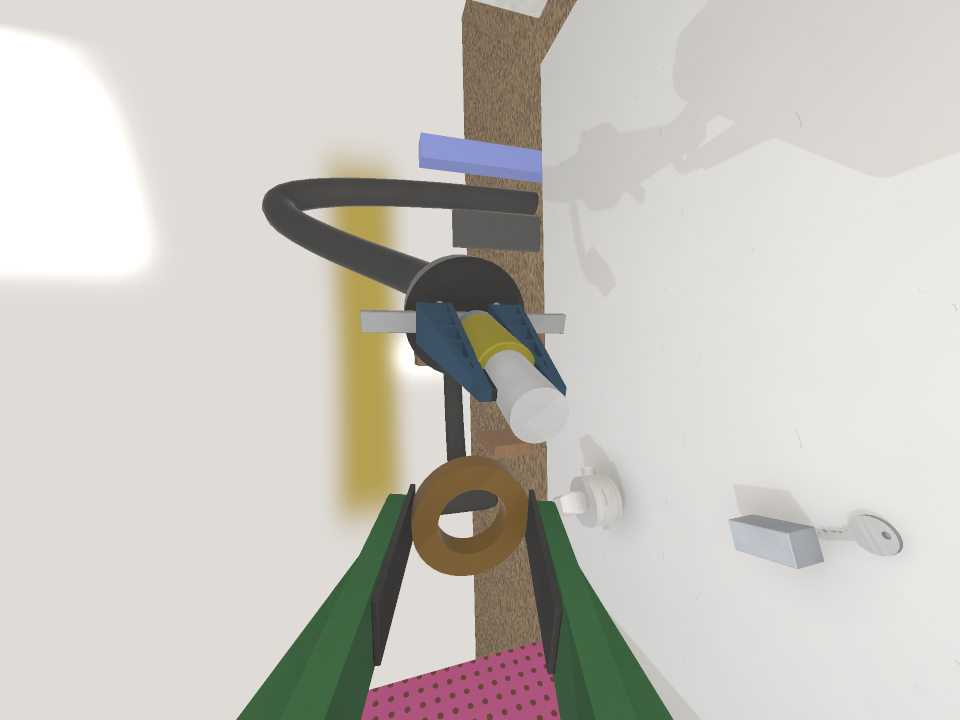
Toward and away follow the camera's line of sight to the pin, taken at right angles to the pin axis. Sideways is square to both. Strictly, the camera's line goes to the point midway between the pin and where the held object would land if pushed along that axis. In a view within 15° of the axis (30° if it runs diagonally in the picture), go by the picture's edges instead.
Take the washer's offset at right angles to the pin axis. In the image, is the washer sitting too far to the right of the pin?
No
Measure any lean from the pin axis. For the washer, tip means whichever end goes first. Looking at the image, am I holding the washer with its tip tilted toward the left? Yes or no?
Yes
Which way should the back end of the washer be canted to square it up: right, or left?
It should be canted left.
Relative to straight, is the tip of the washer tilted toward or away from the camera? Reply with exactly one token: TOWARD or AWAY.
AWAY
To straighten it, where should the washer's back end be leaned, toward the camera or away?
It should be leaned away from the camera.
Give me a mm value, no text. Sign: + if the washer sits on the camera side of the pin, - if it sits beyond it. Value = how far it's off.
-13.3
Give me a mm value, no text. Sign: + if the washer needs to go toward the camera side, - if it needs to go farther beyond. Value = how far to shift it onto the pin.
13.3
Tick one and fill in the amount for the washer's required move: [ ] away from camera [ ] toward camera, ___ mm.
Toward camera, 13.3 mm
